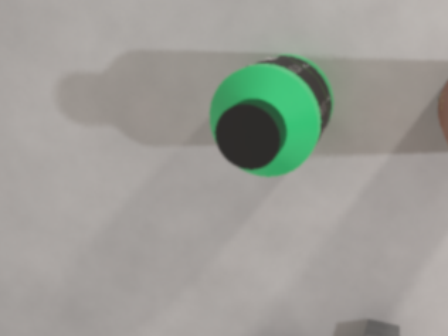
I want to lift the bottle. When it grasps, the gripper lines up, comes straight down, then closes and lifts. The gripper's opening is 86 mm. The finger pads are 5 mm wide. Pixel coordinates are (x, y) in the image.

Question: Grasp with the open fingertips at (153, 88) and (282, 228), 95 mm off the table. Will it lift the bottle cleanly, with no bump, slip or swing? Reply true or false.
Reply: false
